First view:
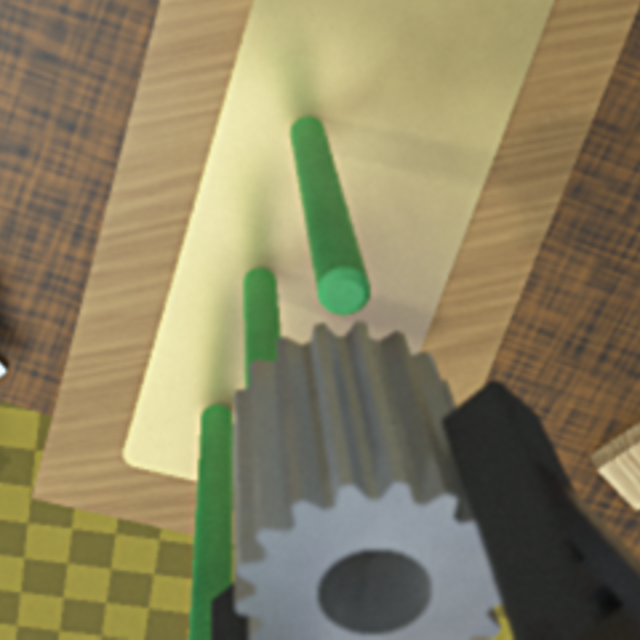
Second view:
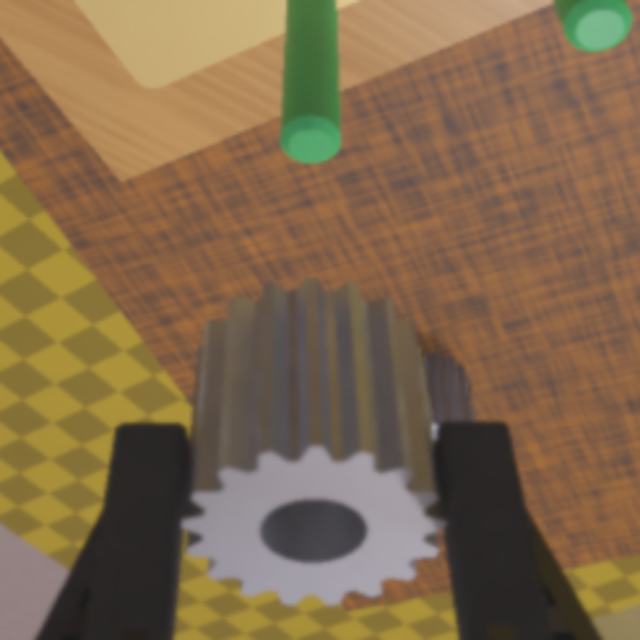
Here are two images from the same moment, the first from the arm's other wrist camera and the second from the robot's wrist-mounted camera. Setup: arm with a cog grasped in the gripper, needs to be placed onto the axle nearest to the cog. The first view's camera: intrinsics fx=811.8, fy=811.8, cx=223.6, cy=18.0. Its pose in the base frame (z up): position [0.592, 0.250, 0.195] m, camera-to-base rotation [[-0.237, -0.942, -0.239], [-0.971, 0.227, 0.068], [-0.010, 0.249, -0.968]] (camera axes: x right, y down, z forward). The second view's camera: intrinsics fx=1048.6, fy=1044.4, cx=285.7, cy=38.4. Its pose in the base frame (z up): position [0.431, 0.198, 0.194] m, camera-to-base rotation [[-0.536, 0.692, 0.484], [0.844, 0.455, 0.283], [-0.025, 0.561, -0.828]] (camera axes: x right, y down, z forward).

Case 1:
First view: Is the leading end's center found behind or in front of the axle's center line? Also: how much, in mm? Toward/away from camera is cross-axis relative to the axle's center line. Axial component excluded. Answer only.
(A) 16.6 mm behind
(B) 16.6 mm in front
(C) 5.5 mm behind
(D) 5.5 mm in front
D
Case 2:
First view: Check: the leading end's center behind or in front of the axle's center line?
In front
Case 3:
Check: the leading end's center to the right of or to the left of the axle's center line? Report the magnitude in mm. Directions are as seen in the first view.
3.8 mm left
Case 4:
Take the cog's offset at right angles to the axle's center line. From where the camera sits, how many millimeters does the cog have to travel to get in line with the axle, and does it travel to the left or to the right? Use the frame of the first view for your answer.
3.8 mm, to the right
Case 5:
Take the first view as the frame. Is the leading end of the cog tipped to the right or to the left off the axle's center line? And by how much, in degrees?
0°
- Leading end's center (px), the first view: x=341, y=413
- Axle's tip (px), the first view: x=345, y=296
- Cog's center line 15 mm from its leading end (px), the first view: x=361, y=521
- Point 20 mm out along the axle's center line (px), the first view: x=364, y=379
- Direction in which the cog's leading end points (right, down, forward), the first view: [0.00, -0.29, 0.96]
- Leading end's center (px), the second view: x=308, y=357
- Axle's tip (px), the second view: x=310, y=145
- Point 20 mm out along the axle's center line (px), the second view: x=309, y=247
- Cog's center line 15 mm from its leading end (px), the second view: x=311, y=465
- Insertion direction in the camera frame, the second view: [0.02, -0.56, 0.83]
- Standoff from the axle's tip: 31.9 mm
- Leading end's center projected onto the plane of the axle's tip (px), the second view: x=310, y=181
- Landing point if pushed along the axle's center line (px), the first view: x=316, y=271
